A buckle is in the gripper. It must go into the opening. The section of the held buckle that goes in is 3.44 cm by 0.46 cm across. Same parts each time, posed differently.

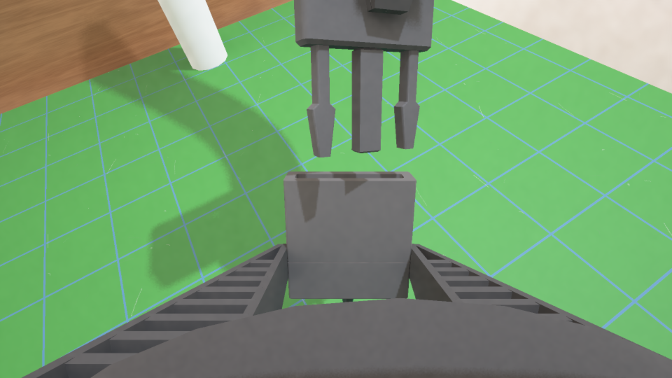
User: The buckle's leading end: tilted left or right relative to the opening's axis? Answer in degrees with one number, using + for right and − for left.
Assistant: +0.6
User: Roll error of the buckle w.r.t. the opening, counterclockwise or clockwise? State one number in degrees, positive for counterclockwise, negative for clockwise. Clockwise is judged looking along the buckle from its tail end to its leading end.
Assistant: +26.2
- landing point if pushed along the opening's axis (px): (365, 185)
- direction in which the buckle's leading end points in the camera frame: [0.01, 0.96, 0.28]

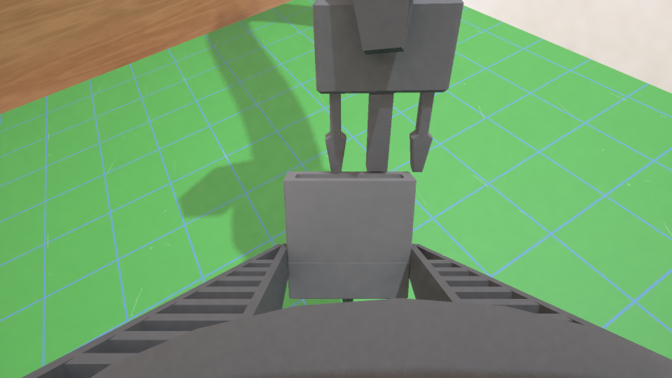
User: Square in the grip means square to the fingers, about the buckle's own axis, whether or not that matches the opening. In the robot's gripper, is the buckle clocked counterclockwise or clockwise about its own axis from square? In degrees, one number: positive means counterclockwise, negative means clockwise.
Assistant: +21.0
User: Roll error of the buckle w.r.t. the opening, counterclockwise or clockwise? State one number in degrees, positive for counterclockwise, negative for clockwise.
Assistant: +0.2
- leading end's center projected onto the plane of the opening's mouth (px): (376, 172)
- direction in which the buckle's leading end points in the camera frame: [0.01, 0.83, 0.56]

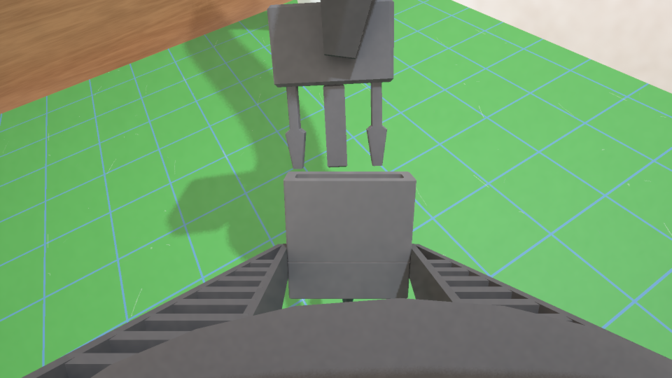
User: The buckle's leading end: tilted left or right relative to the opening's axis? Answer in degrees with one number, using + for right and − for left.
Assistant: +2.6
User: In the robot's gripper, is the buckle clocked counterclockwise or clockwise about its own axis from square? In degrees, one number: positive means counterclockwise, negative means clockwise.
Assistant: 0.0
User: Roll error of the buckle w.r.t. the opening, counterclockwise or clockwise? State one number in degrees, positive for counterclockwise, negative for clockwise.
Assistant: -1.6
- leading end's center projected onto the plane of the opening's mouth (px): (337, 170)
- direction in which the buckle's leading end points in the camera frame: [0.05, 0.96, 0.29]

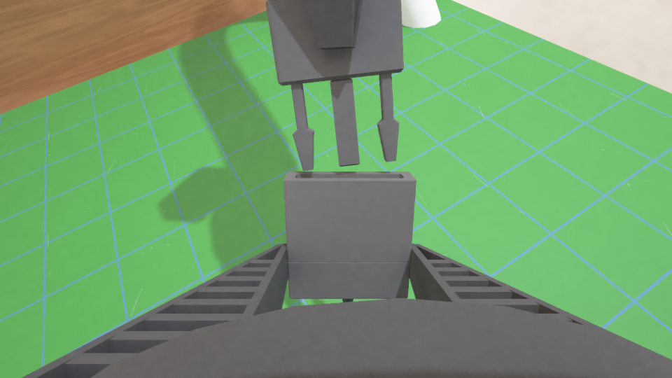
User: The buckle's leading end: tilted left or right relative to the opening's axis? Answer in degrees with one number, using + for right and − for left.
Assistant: +6.1
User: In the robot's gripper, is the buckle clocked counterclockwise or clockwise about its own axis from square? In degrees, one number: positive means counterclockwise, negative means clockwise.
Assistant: +22.6
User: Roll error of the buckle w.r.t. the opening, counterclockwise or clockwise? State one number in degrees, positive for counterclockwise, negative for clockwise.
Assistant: +0.8
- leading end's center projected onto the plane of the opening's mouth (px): (349, 173)
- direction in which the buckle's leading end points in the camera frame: [0.11, 0.95, 0.31]

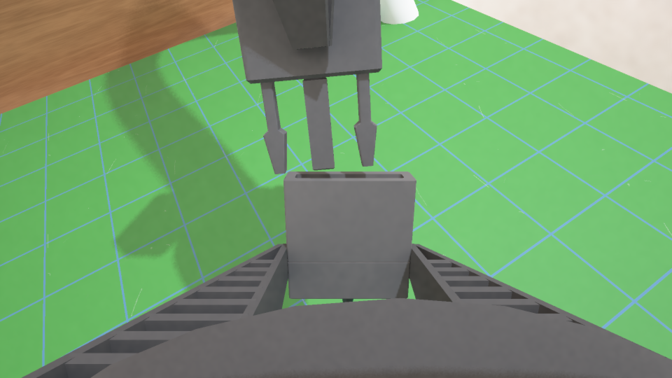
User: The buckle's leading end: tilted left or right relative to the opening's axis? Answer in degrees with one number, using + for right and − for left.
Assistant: +4.8
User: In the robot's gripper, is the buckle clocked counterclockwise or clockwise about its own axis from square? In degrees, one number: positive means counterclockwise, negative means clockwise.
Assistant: +17.1
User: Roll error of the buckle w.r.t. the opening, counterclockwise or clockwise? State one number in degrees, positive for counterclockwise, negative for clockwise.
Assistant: +0.9
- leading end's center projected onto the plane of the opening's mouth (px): (324, 178)
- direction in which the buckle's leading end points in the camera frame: [0.08, 0.93, 0.36]

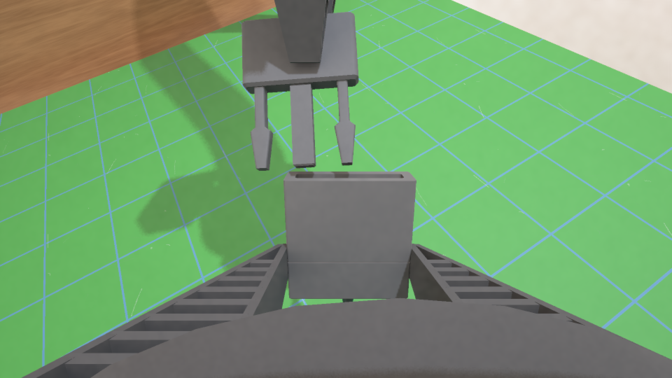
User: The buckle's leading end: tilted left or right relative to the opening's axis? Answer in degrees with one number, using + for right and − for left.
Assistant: +2.4
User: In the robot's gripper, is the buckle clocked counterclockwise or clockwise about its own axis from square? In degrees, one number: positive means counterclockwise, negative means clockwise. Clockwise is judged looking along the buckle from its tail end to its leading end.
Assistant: +0.9
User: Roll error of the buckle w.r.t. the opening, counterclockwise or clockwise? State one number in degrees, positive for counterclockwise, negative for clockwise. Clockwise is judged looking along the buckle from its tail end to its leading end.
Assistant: -2.5
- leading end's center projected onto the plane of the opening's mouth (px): (305, 176)
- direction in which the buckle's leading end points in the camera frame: [0.05, 0.99, -0.13]

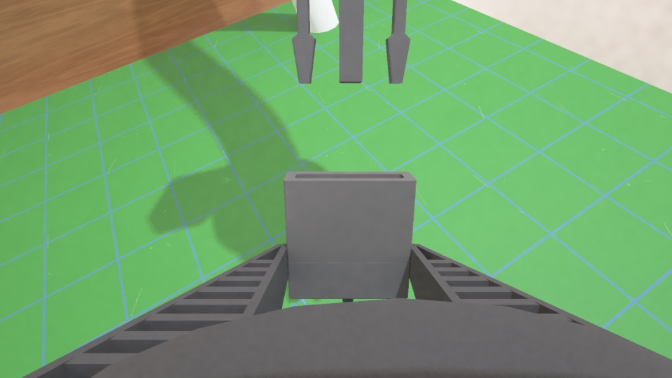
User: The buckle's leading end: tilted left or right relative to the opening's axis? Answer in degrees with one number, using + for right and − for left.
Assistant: 0.0
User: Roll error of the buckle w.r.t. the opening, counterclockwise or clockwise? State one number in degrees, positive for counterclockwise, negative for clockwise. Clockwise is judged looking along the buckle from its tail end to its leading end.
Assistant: 0.0
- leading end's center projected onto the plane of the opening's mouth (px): (349, 175)
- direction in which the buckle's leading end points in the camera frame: [0.00, 0.96, 0.29]

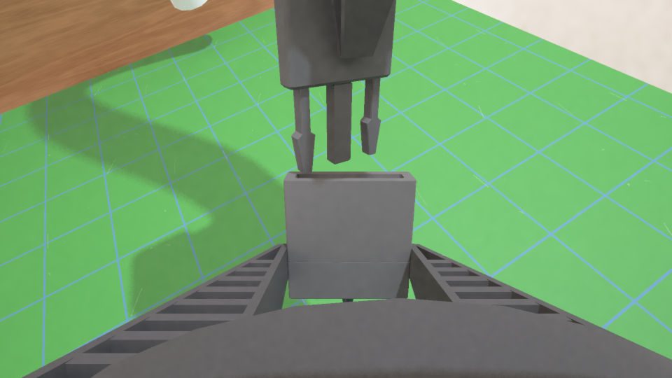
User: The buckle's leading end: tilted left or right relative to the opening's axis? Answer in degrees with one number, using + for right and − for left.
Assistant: -0.4
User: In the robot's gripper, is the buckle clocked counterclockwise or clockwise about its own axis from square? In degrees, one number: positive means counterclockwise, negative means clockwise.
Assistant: +10.2
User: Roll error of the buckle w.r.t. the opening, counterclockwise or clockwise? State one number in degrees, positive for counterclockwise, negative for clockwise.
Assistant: +34.4
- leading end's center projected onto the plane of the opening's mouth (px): (338, 169)
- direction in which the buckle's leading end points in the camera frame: [0.00, 0.87, 0.49]
